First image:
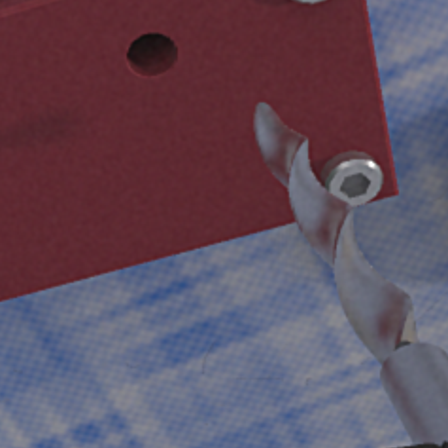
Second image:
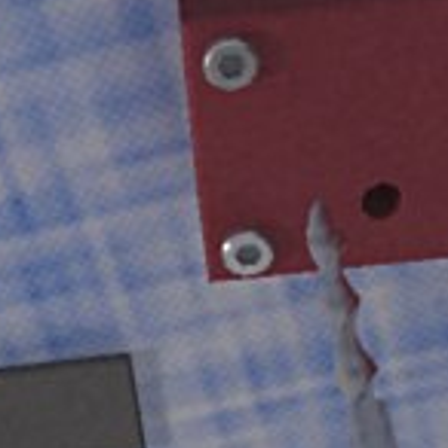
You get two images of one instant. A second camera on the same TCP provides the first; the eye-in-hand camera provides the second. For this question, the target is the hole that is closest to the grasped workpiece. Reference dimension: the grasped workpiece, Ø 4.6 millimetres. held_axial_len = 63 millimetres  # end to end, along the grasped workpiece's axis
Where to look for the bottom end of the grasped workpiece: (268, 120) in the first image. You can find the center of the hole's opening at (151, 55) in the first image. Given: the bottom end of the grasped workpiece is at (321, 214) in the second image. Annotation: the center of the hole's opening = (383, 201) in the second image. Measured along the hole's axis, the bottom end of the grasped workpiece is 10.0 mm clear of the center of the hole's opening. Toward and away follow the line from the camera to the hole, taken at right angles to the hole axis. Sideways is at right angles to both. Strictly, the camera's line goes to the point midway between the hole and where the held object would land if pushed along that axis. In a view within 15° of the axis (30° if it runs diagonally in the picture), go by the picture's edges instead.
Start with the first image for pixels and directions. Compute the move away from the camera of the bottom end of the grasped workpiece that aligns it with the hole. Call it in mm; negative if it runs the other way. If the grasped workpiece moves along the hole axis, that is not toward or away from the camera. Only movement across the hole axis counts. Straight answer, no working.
-6.2
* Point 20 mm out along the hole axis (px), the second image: (412, 285)
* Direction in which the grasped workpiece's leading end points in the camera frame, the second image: [0.01, -0.56, 0.83]
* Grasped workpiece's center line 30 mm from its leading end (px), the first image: (385, 320)
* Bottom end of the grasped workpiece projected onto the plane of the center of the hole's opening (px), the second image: (310, 175)

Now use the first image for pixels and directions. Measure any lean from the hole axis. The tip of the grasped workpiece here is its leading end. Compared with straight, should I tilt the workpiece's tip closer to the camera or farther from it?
Closer to the camera.
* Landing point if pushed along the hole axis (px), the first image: (243, 70)
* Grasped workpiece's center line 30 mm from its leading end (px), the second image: (359, 380)
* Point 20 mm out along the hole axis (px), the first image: (189, 165)
